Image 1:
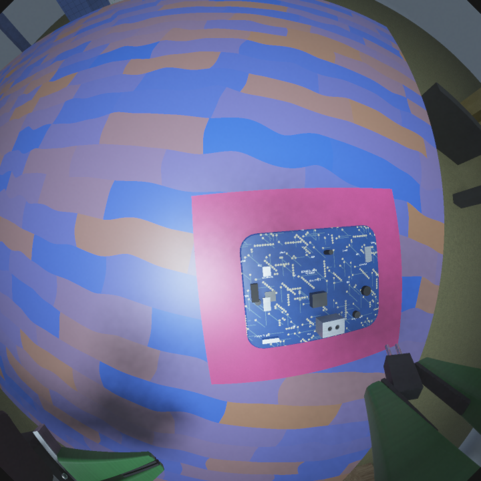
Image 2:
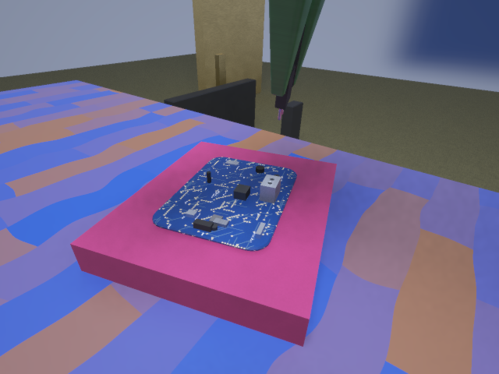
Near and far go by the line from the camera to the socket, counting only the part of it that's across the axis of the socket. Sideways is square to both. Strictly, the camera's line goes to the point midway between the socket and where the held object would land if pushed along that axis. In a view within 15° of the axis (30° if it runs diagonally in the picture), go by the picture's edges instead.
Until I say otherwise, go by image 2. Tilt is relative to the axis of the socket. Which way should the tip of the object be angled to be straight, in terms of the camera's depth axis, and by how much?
Toward the camera, 28°
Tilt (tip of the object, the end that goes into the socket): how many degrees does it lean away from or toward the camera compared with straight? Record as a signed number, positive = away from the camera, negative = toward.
28°
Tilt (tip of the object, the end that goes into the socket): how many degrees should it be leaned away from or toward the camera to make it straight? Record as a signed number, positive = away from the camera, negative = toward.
-28°
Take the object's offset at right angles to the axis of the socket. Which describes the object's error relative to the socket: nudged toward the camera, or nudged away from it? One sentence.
It's nudged away from the camera.
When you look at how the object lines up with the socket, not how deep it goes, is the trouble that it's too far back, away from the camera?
Yes
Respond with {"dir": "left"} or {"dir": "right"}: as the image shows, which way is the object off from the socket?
{"dir": "right"}
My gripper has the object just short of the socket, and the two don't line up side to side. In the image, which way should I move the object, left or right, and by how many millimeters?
Left, 2.7 mm
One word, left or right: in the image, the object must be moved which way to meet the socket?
left
